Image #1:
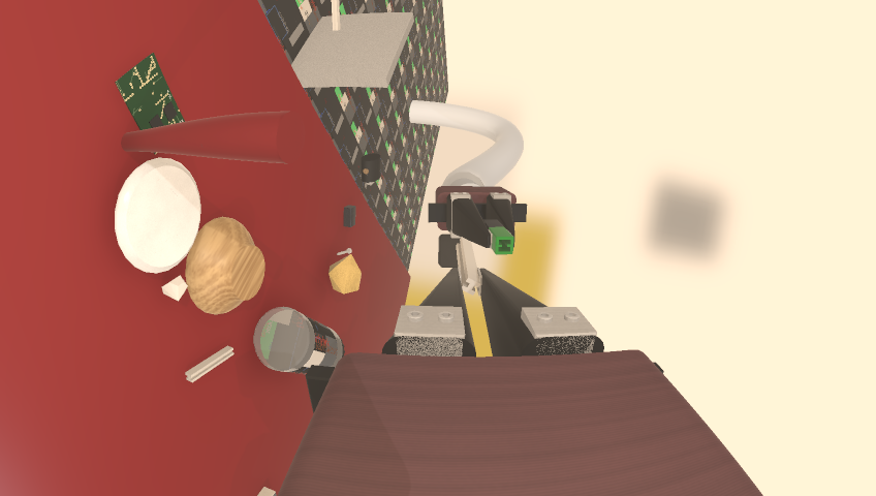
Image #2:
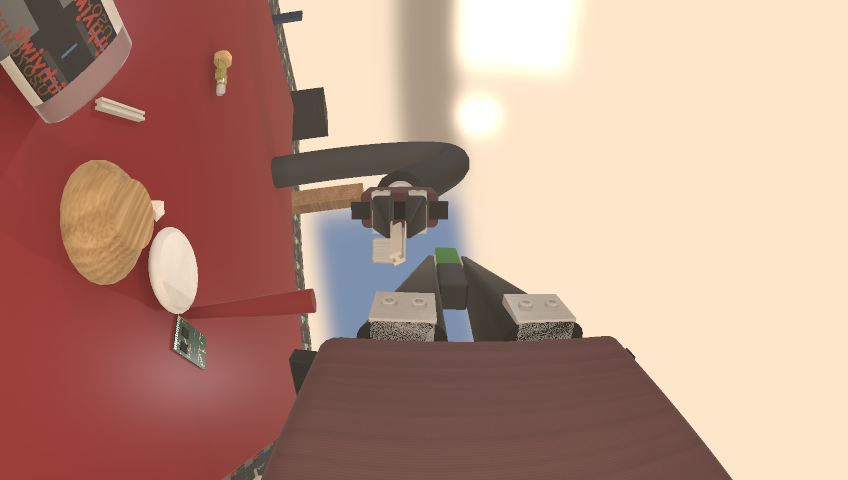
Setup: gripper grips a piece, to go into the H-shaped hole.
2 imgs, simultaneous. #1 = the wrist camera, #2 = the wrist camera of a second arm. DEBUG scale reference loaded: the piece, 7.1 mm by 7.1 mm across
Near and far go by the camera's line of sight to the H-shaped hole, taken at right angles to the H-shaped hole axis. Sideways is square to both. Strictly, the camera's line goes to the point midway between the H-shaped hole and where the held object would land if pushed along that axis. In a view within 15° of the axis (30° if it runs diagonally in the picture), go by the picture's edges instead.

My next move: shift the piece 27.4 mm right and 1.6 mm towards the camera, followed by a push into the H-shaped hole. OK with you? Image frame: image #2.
Not yet. Swing the piece's rear end 3° right and 4° away from the camera, pivoting on its leading end. Twist it 29° counterclockwise, as seen from its rear end. Then make that move, and push it straight in.
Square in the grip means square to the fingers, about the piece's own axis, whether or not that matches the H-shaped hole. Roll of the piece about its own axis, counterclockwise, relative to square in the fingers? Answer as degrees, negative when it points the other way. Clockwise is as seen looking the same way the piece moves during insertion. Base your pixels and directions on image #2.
-28
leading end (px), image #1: (463, 243)
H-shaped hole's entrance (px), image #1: (504, 245)
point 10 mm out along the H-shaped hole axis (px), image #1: (508, 250)
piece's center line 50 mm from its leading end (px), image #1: (469, 279)
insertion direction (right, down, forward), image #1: [-0.04, -0.29, 0.95]
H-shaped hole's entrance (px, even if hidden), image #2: (445, 257)
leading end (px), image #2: (397, 258)
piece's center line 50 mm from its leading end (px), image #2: (398, 231)
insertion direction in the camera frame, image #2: [0.01, 0.27, -0.96]
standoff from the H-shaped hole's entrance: 2.6 mm
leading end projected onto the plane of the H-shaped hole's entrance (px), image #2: (397, 260)
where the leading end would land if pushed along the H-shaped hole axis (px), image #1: (463, 242)
